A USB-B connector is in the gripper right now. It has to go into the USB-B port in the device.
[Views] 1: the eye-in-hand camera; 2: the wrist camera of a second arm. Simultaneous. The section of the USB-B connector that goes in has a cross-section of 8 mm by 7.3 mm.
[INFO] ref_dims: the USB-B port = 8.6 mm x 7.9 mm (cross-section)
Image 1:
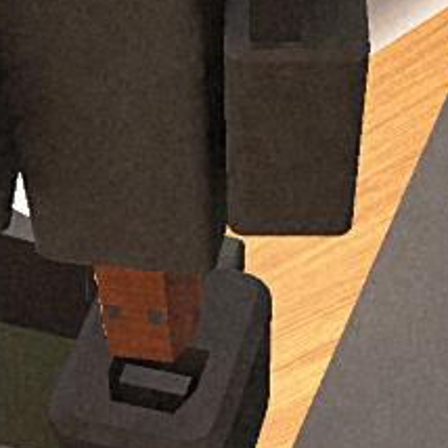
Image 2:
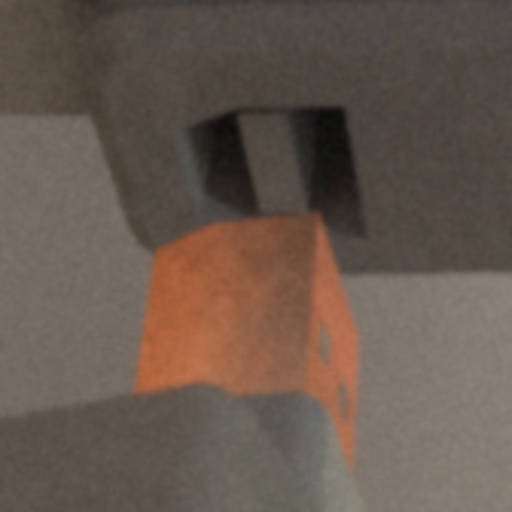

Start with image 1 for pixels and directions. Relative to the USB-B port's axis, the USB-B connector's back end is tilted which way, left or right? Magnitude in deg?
Left, 1 degree
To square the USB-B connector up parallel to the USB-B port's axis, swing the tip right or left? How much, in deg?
Left, 1 degree
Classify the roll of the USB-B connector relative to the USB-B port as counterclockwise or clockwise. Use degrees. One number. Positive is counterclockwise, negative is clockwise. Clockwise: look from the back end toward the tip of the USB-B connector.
5
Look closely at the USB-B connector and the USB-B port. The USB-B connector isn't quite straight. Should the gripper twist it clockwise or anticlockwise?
clockwise
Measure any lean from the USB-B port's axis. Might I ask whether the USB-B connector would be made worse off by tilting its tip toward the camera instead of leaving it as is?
Yes
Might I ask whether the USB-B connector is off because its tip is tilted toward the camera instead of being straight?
Yes
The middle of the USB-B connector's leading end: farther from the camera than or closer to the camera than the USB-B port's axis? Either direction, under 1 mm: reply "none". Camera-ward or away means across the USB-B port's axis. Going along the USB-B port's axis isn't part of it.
none
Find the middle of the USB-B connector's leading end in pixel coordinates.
[150, 329]
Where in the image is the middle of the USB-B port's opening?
[154, 374]
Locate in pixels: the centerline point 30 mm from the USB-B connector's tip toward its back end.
[113, 27]
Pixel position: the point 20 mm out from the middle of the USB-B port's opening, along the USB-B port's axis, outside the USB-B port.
[137, 217]
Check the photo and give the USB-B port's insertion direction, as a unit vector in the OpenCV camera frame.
[0.00, 0.57, 0.82]
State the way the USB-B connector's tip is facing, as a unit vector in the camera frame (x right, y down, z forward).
[0.02, 0.61, 0.79]
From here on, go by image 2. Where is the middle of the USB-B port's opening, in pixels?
[271, 177]
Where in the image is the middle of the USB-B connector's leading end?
[257, 281]
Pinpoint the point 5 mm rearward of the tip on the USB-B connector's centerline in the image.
[249, 369]
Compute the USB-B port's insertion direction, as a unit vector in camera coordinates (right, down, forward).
[0.00, -0.80, 0.60]
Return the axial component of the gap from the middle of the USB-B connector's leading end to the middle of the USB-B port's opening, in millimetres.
6.3 mm
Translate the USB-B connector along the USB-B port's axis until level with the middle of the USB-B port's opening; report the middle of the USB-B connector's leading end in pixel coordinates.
[272, 177]
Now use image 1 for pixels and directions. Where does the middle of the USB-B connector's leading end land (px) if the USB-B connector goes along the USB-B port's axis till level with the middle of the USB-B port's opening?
[155, 373]
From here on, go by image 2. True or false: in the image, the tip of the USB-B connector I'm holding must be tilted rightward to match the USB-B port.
True
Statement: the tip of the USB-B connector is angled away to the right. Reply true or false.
false
